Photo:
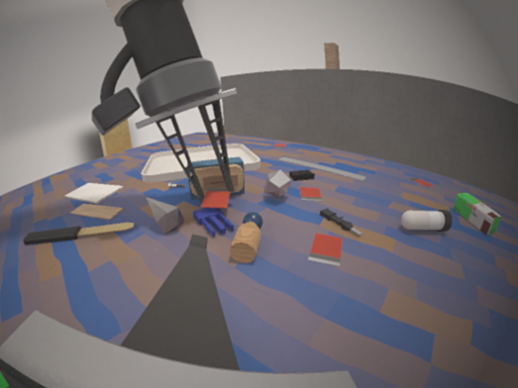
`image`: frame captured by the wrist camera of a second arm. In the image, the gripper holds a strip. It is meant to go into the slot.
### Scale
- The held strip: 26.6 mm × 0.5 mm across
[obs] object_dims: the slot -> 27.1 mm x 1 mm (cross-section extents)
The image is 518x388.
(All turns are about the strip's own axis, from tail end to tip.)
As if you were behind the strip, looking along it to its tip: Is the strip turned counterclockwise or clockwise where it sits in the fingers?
clockwise
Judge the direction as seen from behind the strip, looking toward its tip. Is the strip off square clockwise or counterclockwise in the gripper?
clockwise
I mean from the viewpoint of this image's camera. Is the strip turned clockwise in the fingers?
yes
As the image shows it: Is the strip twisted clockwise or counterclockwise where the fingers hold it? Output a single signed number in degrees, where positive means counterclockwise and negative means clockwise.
-13
